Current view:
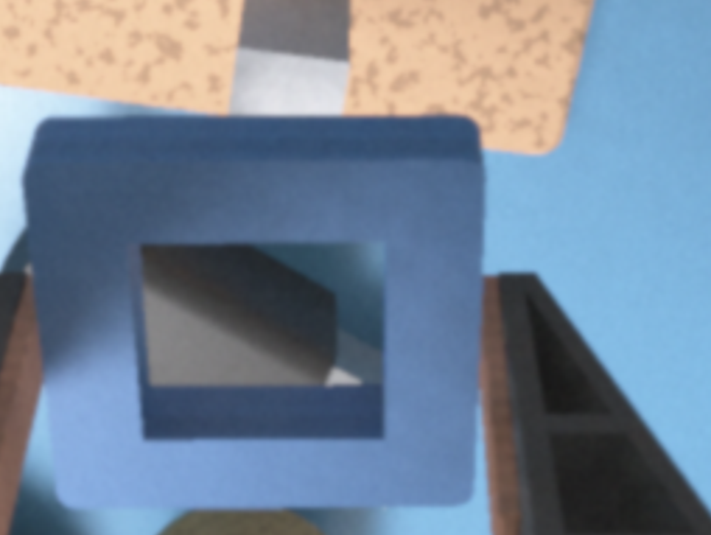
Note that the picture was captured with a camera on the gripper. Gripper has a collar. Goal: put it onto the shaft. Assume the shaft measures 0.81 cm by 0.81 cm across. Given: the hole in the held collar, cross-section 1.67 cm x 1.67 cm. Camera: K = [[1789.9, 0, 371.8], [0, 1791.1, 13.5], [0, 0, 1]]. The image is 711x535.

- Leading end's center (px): [264, 291]
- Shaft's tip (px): [286, 105]
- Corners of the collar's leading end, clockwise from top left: [33, 113], [481, 111], [469, 450], [69, 452]
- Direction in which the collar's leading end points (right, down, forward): [-0.01, -0.49, 0.87]
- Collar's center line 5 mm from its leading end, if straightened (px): [260, 334]
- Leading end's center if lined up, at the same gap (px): [280, 175]
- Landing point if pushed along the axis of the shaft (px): [270, 216]
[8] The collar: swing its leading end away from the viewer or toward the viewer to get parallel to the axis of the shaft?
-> Away
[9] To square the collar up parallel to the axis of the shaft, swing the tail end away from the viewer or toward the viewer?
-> Toward
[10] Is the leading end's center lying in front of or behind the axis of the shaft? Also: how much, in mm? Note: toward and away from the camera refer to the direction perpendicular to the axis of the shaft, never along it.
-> Behind, 9.4 mm
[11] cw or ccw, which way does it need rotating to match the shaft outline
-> cw
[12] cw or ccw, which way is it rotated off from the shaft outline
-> ccw
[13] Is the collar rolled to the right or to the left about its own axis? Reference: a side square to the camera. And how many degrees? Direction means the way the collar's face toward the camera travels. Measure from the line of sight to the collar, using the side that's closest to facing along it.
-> Left, 5 degrees
